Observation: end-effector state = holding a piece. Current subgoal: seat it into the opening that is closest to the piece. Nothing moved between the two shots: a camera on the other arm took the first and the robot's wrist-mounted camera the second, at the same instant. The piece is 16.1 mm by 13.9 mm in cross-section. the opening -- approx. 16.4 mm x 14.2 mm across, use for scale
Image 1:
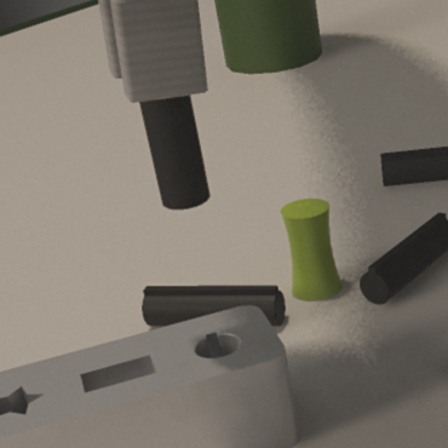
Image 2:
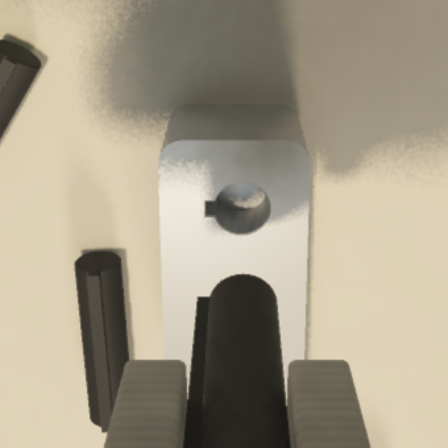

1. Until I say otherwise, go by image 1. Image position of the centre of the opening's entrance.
(217, 345)
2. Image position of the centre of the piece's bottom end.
(186, 200)
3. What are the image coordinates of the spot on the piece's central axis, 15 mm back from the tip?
(175, 150)
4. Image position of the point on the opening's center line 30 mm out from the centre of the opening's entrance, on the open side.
(199, 258)
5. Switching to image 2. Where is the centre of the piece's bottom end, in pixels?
(242, 303)
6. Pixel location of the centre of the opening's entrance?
(241, 208)
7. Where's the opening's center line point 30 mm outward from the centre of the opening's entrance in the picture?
(242, 261)
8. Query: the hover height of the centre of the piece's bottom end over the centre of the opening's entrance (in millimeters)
48.5
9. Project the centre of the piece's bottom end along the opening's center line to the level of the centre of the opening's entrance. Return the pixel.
(241, 208)
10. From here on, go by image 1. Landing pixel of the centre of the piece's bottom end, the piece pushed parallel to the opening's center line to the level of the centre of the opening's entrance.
(217, 345)
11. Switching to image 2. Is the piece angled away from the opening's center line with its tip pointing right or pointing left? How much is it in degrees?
0 degrees
